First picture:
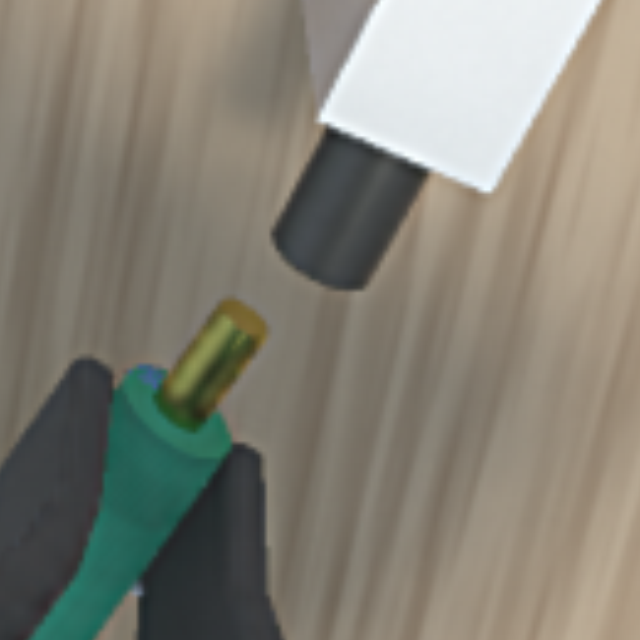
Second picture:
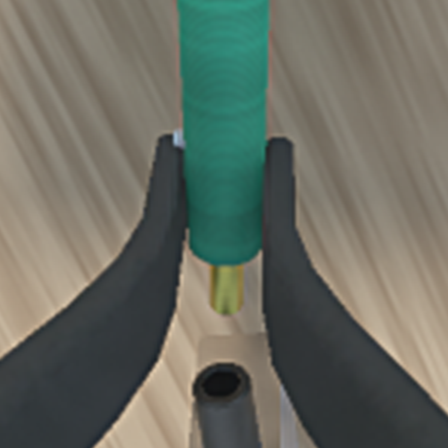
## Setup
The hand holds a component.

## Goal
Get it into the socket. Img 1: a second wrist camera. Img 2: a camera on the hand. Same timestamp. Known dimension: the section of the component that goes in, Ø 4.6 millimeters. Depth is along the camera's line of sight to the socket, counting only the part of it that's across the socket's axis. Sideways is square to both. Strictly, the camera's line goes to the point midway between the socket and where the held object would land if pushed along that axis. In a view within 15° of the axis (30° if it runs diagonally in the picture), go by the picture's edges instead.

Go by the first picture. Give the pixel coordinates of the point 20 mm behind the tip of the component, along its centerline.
(112, 500)
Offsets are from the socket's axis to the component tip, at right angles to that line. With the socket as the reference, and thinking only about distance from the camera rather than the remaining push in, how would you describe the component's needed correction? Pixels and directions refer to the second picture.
Closer to the camera
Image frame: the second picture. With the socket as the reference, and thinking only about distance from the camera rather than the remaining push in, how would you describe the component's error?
Further from the camera than the target
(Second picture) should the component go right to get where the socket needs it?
no
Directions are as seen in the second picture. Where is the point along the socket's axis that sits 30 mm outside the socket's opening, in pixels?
(188, 191)
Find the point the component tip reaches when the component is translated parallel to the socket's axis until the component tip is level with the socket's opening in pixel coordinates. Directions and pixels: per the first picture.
(294, 224)
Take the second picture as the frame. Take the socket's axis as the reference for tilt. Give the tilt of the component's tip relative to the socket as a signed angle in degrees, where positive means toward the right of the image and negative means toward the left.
-7°
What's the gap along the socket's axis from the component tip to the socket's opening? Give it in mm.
9 mm
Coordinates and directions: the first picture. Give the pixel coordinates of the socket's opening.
(318, 260)
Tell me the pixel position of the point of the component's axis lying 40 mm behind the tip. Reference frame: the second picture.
(223, 36)
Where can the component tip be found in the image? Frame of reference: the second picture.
(226, 303)
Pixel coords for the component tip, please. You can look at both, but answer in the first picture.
(245, 317)
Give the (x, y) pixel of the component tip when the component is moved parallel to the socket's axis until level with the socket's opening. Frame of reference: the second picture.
(235, 357)
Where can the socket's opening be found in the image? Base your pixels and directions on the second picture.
(221, 382)
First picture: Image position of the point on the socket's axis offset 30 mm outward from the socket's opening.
(152, 568)
